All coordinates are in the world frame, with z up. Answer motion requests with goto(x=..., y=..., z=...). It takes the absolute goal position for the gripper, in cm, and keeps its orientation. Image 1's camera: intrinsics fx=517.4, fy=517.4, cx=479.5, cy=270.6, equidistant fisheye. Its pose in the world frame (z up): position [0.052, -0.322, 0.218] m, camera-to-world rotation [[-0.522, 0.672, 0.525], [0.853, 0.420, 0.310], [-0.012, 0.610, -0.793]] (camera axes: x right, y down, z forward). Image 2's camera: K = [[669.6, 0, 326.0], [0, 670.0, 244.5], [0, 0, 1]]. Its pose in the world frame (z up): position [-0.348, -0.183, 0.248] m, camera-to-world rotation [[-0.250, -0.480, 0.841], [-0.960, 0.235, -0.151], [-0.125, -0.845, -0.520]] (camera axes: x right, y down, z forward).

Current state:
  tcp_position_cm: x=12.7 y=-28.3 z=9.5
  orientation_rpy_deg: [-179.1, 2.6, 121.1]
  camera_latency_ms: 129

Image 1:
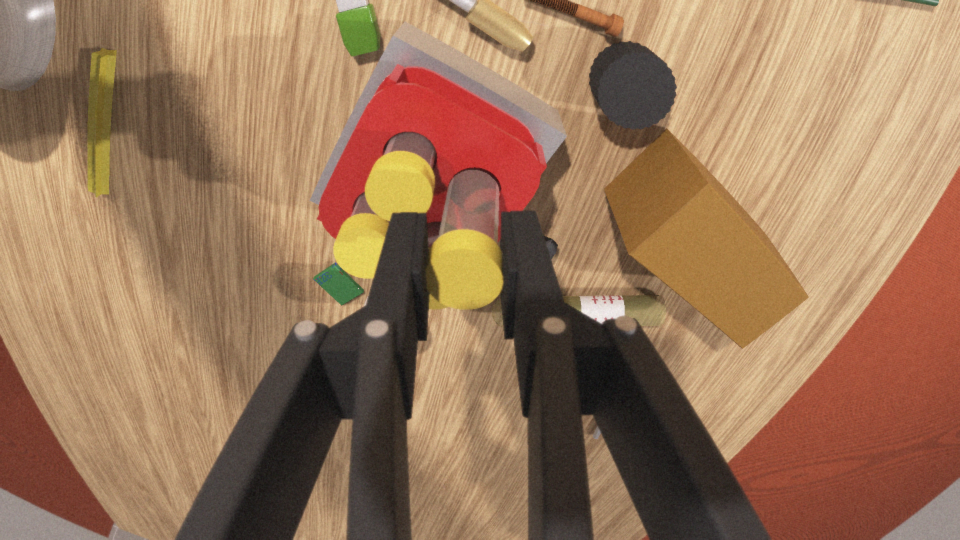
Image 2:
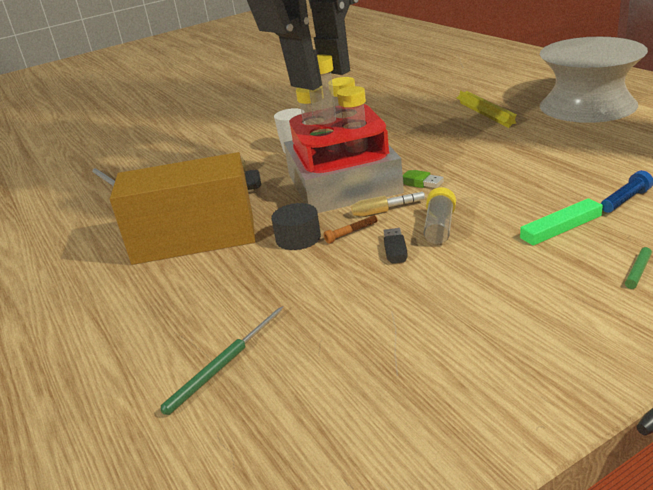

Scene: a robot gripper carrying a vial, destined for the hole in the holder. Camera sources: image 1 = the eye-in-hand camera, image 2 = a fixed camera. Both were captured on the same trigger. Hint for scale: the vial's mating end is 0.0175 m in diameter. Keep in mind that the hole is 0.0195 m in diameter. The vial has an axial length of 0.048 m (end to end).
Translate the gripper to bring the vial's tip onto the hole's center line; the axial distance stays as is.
goto(x=13.1, y=-28.0, z=9.5)
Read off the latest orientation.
[-179.1, 2.6, 121.1]
